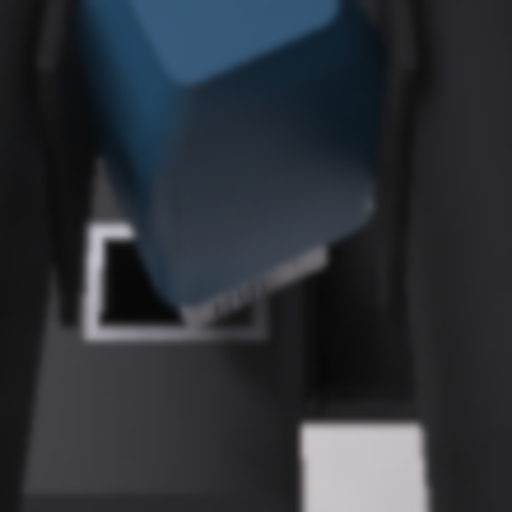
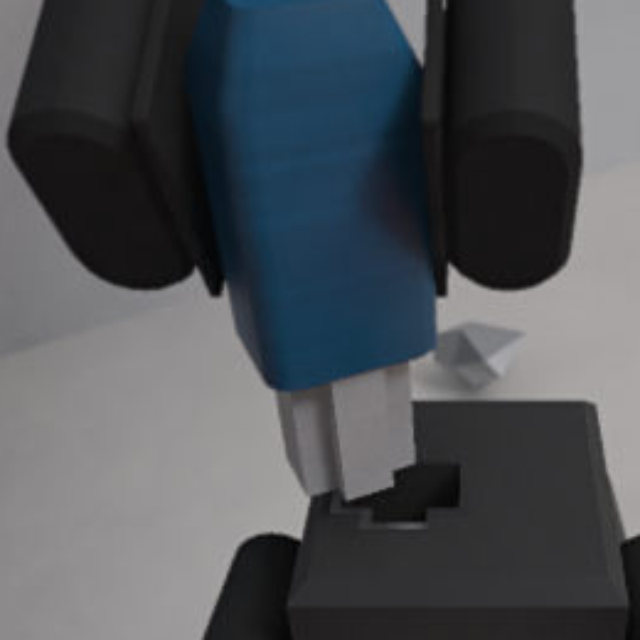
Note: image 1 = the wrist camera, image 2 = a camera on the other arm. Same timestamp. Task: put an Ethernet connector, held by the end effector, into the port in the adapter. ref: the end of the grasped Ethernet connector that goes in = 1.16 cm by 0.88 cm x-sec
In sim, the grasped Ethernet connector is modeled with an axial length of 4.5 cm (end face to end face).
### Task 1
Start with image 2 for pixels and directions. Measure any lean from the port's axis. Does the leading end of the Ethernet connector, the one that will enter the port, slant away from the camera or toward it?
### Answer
away

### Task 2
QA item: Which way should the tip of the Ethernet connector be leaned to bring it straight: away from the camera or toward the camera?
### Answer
The tip should be leaned 2° toward the camera.

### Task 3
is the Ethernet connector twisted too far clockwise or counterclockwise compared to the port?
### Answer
counterclockwise

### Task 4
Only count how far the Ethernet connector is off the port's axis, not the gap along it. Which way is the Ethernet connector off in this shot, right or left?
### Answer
It's off to the left.

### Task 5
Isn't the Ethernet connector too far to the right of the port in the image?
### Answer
No
